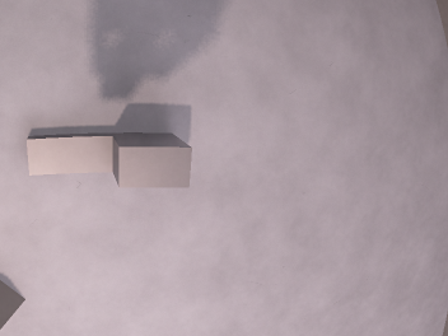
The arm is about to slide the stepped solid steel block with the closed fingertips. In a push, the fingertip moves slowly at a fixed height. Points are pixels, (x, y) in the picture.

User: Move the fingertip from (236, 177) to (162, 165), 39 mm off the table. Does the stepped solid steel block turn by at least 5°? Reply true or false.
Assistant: false
